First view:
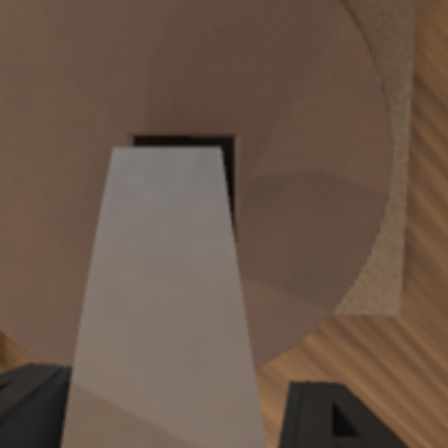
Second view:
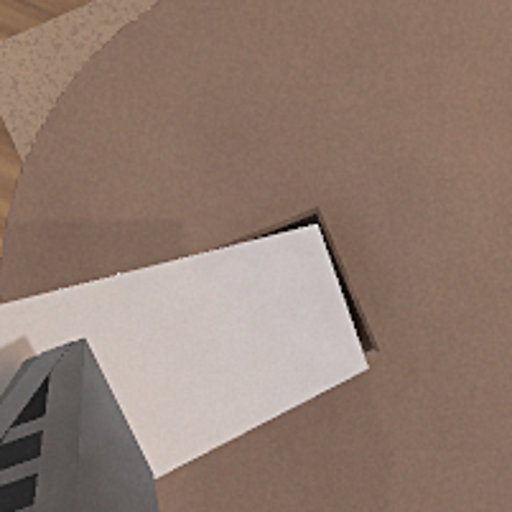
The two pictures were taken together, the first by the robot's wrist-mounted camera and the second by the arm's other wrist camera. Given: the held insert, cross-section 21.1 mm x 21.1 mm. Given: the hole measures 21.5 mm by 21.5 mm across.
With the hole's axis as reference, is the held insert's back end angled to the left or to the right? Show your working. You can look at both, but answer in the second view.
Leading end at (278, 318)
50 mm back along its center line: (114, 380)
If it were straight, that would be at (203, 408)
The difference has a component of 90.1 px to the left
At about 8.68 px/mm, that's 90.1 / 8.68 = 10.4 mm
Its back end leans asin(10.4 / 50) = 12° that way, so its leading end points to the right
=> Left
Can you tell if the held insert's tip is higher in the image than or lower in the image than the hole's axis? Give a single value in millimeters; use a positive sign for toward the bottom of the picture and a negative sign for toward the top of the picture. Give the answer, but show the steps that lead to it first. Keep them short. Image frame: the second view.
Leading end at (278, 318), hole at (277, 309)
Gap along the axis ≈ 9.3 mm
Pushed straight in, it lands at (289, 305)
Its miss has a component of 4.0 px toward the top of the picture
Scale that way ≈ 6.74 px/mm
Offset = 4.0 / 6.74 = 0.6 mm
=> -0.6
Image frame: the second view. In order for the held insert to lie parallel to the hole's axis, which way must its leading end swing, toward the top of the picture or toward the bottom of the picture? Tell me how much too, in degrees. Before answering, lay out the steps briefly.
Leading end at (278, 318)
50 mm back along its center line: (114, 380)
If it were straight, that would be at (203, 408)
The difference has a component of 24.3 px toward the top of the picture
At about 8.54 px/mm, that's 24.3 / 8.54 = 2.8 mm
Its back end leans asin(2.8 / 50) = 3° that way, so its leading end points toward the bottom of the picture
=> 3 degrees up
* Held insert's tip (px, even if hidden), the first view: (166, 197)
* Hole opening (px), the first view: (183, 187)
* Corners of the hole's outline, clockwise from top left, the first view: (132, 136), (234, 137), (234, 238), (134, 236)
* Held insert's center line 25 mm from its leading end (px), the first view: (165, 248)
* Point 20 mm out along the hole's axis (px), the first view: (165, 211)
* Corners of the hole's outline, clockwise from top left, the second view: (180, 268), (315, 214), (373, 350), (241, 401)
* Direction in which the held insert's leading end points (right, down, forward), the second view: [0.27, -0.23, 0.94]
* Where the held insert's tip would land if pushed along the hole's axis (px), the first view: (174, 187)
